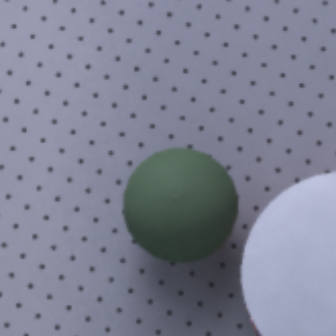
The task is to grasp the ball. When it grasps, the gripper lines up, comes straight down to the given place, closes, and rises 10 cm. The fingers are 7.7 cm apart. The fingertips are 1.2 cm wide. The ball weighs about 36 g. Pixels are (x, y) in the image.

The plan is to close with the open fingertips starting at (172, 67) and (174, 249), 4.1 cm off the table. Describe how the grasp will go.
It slips out of the fingers as they lift.
